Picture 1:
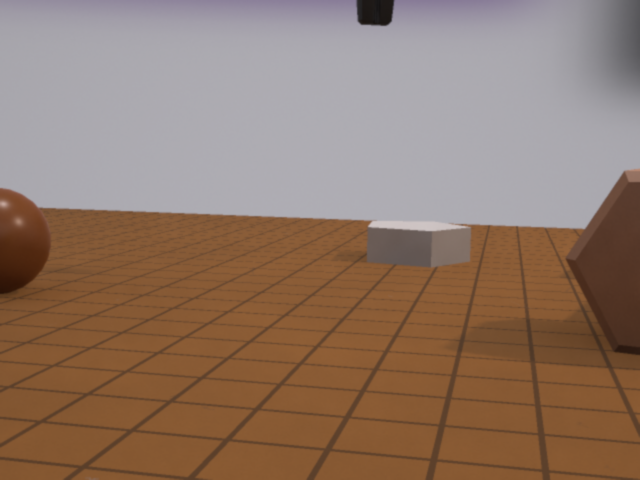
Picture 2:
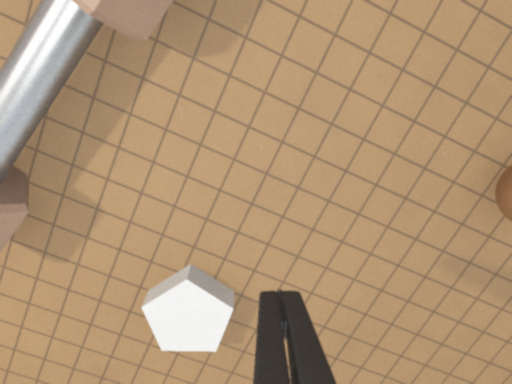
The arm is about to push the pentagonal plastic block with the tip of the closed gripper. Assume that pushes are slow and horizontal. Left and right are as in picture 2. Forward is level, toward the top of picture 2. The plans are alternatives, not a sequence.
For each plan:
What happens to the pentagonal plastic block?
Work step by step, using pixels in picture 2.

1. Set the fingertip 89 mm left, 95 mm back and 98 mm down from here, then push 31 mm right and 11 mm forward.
Center of mass: (190, 311)
Path: (124, 331) to (171, 316)
The line of the push goes through the center of mass.
That leaves almost no lever to turn it.
Answer: It slides along with almost no turn.

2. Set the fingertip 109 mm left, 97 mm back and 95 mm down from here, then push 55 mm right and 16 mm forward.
Center of mass: (190, 311)
Path: (92, 338) to (177, 316)
The line of the push goes through the center of mass.
That leaves almost no lever to turn it.
Answer: It slides along with almost no turn.

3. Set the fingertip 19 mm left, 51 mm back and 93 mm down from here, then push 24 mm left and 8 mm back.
Center of mass: (190, 311)
Path: (234, 275) to (193, 288)
Looking along the push, its line passes 17 mm right of the center of mass.
Pushing on the right turns it counterclockwise.
Answer: It slides, and turns counterclockwise by about 20° (seen from above).
